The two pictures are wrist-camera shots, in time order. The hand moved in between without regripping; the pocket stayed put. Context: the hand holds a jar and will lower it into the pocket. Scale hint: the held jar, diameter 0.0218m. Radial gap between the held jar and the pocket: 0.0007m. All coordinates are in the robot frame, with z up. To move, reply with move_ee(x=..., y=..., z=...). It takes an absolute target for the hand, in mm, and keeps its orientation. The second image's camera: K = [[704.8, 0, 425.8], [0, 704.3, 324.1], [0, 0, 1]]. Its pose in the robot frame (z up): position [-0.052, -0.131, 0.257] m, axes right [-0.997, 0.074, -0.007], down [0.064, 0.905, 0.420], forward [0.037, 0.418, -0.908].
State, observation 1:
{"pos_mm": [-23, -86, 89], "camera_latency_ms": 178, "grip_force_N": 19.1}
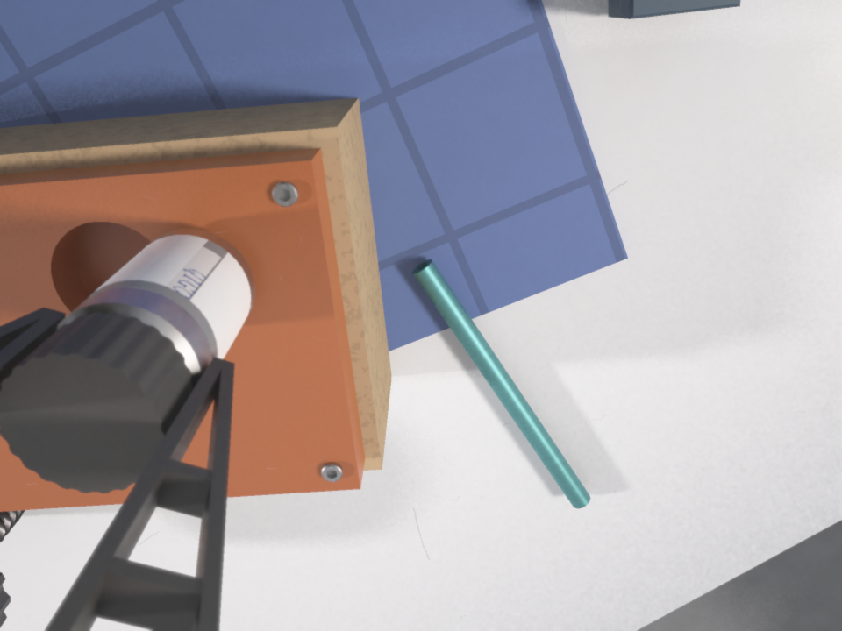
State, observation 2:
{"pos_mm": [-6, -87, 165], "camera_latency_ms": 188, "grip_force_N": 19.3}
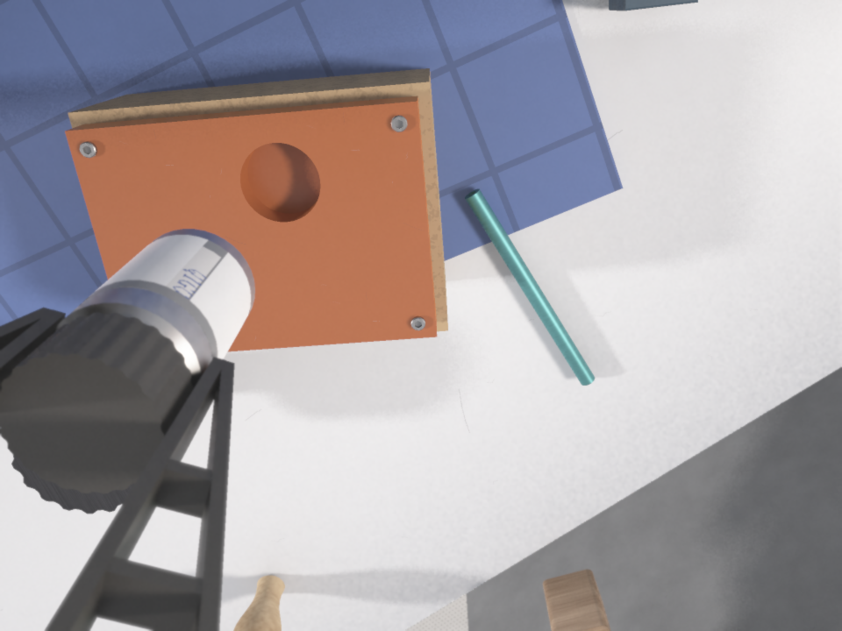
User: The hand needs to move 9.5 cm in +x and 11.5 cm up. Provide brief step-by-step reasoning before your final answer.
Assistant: Now at [-6, -87, 165]
Move by [95, 0, 115]
x: -6 + 95 = 89
y: -87 + 0 = -87
z: 165 + 115 = 280
So: move_ee(x=89, y=-87, z=280)
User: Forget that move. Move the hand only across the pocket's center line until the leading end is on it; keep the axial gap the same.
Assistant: move_ee(x=-6, y=-87, z=165)
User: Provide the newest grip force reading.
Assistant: 19.3 N
